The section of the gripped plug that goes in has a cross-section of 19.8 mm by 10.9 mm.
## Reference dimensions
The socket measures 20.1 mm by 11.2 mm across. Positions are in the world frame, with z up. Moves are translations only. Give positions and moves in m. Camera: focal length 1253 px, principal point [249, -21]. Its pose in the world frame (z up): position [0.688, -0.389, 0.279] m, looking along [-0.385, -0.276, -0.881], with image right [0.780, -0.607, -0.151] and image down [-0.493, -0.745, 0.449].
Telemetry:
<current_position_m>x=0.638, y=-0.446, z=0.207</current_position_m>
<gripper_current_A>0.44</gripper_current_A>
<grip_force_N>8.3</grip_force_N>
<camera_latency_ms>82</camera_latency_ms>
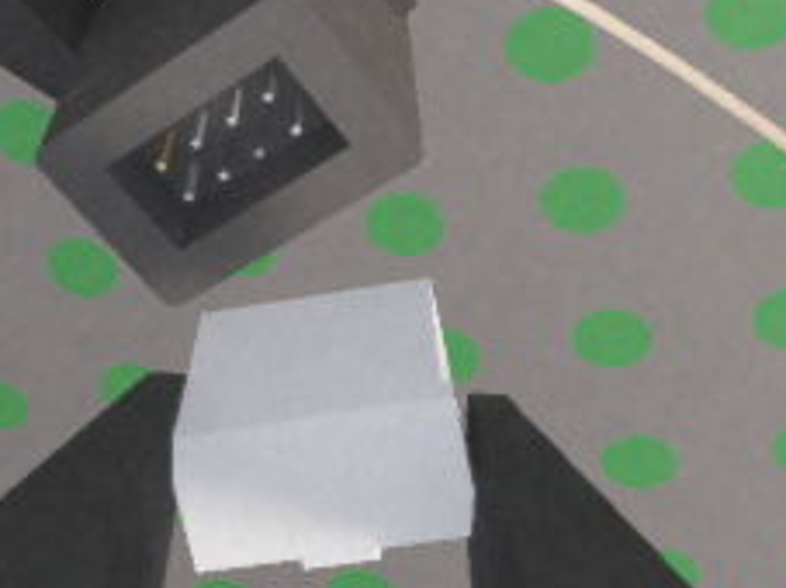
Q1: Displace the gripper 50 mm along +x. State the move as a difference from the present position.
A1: x=0.050, y=0.000, z=0.000
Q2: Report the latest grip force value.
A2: 8.3 N
